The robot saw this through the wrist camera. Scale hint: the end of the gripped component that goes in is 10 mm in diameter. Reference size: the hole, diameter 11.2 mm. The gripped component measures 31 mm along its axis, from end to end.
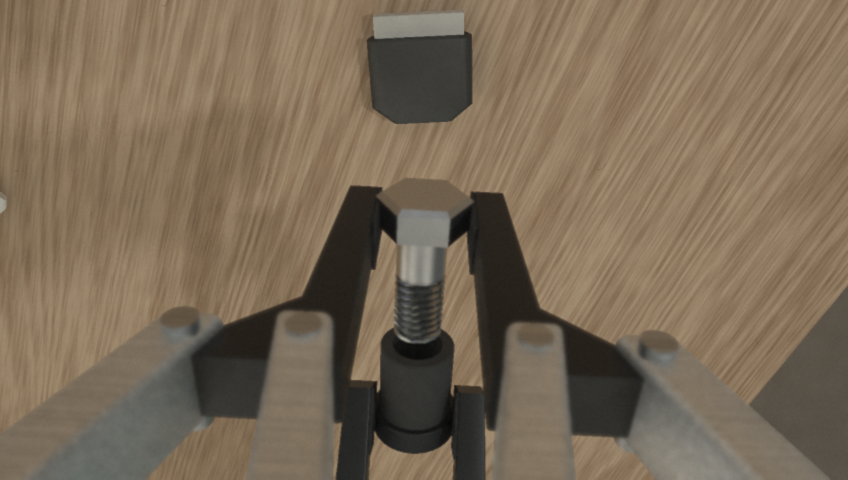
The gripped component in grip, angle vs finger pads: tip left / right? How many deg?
left, 0.5 degrees

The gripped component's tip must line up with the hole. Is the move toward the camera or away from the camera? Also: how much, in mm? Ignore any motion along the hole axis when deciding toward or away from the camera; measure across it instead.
away, 6.8 mm

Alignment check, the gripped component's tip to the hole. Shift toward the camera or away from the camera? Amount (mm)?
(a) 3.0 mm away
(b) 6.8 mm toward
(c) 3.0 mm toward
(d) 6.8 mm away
d
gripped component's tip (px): [417, 329]
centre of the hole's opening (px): [417, 343]
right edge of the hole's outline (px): [442, 344]
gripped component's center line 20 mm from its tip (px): [422, 245]
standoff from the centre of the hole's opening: 9.0 mm
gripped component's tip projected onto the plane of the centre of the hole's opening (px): [415, 363]
